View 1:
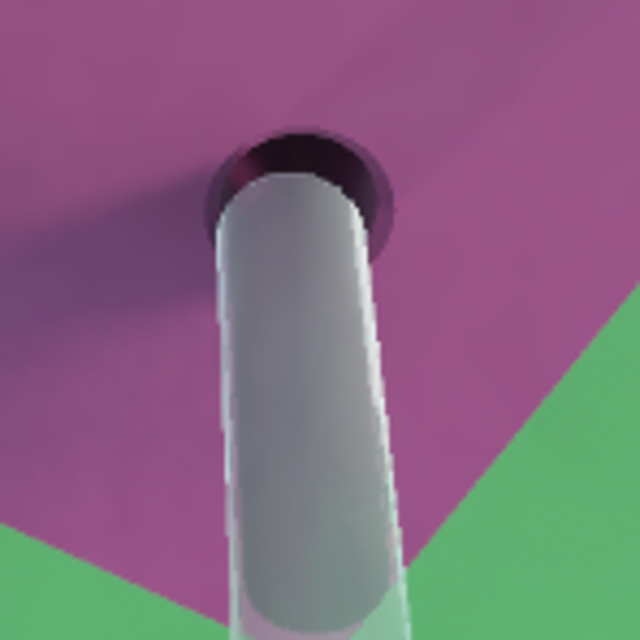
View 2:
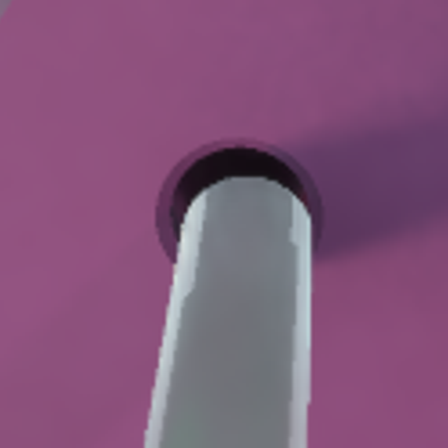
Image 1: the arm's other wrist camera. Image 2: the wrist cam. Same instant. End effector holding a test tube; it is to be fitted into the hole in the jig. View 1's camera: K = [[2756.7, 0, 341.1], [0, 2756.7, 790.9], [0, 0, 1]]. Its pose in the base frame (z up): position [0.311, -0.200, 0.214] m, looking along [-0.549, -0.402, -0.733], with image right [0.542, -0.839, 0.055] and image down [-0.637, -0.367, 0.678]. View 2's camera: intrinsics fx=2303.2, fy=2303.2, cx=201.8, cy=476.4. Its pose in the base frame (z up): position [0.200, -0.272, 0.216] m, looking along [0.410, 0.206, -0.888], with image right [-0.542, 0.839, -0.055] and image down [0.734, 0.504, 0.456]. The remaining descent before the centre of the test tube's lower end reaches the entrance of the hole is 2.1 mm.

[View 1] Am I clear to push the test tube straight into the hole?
Not yet. Shift the test tube 0.6 mm to the right. Then push it straight in.
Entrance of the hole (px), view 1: (299, 212)
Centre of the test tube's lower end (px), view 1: (289, 231)
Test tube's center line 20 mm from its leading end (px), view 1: (306, 444)
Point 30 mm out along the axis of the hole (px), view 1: (327, 542)
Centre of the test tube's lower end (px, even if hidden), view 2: (248, 232)
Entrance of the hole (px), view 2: (239, 218)
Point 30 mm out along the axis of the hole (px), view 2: (215, 425)
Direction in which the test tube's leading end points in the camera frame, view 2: [0.05, -0.46, 0.89]
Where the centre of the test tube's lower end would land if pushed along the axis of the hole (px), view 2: (249, 220)
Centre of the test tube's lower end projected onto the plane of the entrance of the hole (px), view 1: (288, 211)
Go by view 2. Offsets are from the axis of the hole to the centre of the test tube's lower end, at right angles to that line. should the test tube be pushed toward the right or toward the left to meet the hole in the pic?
toward the left
